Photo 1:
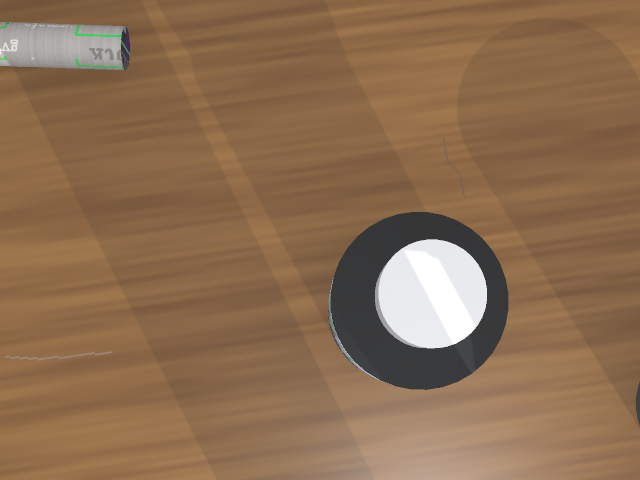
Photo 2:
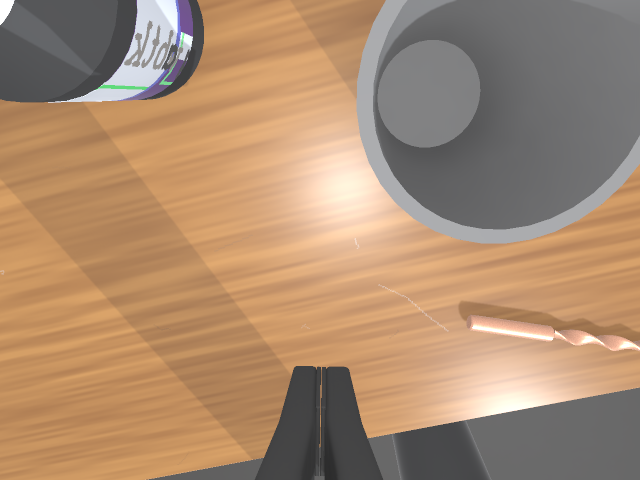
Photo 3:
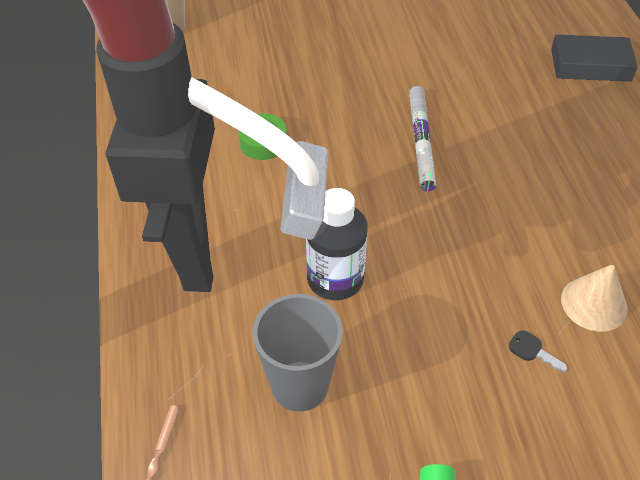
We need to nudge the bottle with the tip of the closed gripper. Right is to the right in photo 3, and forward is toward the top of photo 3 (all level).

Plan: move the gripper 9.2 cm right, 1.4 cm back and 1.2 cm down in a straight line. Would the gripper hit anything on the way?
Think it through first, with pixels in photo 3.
Path of the gripper's tip: [198, 283] to [317, 306]
Height above the table: 8.0 cm to 6.8 cm
After 5.3 cm, a finger hits the cup at [277, 299].
Answer: Yes
